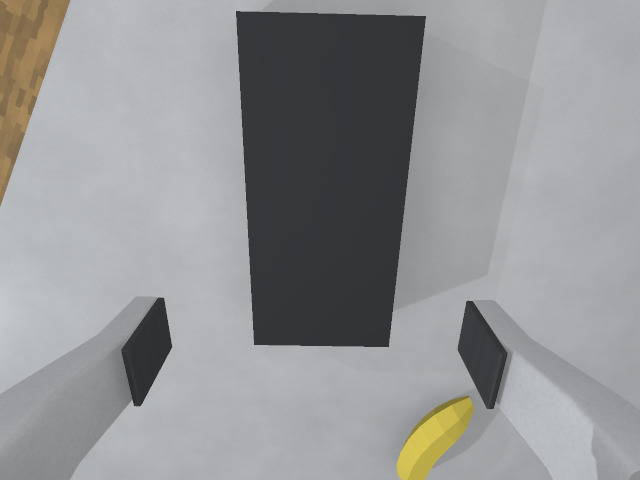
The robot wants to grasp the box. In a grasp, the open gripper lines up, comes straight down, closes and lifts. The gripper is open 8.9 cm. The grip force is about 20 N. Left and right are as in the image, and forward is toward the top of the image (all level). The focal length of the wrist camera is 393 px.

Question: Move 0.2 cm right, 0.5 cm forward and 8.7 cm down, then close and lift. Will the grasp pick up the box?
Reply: No
